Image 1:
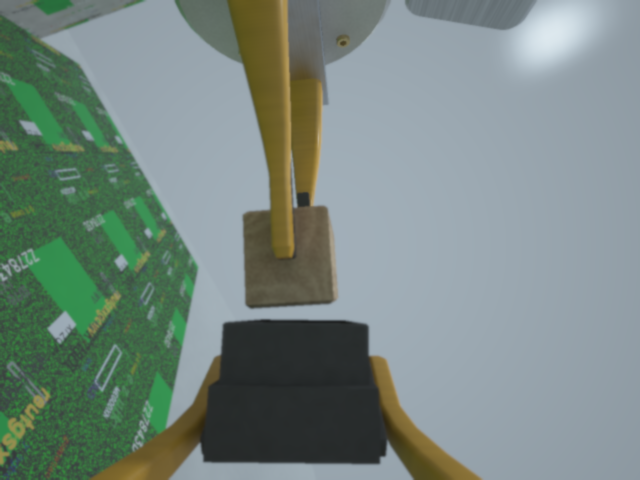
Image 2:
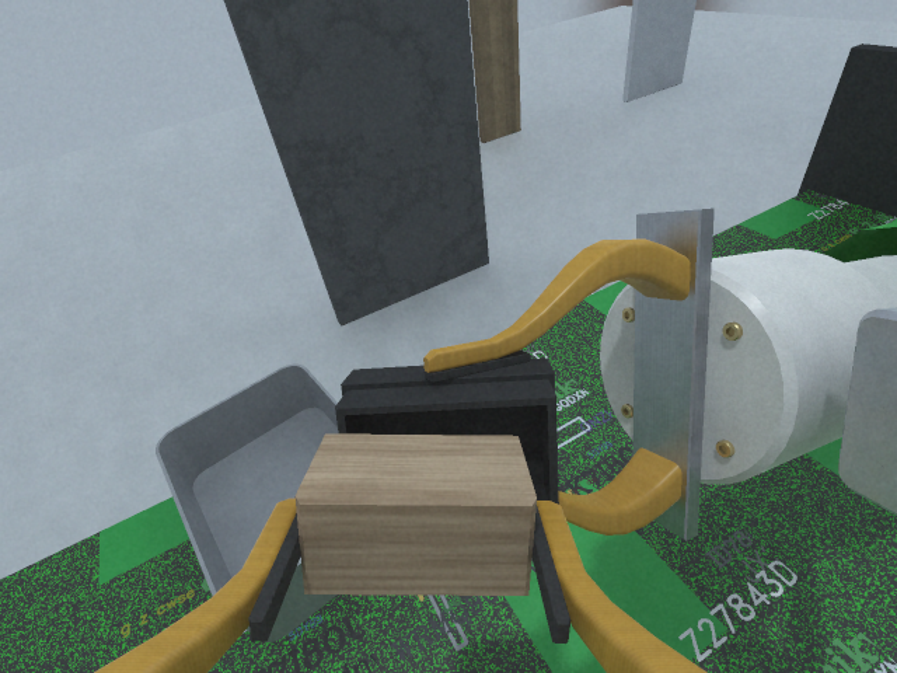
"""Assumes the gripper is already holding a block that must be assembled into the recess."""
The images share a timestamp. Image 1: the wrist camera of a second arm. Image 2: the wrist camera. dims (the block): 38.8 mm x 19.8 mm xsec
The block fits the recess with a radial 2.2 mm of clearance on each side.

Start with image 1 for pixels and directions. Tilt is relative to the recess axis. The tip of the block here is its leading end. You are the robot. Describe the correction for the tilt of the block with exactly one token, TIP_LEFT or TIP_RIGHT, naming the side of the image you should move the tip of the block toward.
TIP_LEFT

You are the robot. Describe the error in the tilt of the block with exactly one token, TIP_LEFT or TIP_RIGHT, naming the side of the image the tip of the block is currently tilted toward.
TIP_RIGHT

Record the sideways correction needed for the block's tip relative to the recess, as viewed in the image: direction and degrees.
Left, 4°

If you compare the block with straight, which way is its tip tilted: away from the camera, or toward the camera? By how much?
Away from the camera, 3 degrees

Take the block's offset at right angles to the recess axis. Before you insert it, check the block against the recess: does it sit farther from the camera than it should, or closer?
Farther

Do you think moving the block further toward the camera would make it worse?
No
